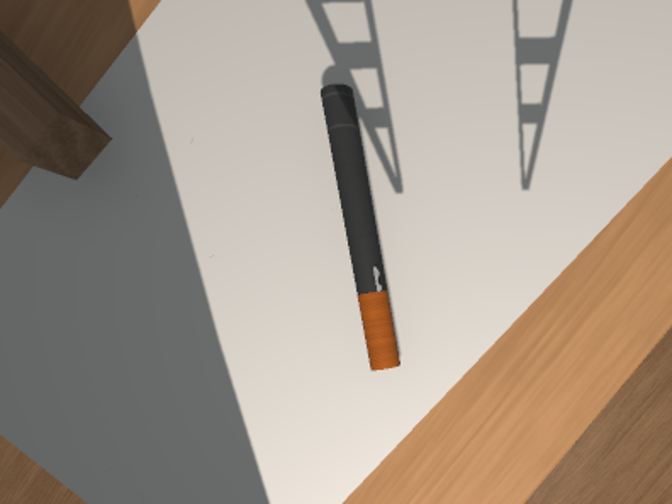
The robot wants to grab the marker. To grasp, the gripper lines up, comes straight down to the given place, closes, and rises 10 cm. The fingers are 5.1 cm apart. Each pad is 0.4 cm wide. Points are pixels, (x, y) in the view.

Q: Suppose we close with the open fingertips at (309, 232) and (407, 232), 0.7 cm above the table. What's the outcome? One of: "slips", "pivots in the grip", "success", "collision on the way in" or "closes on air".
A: success
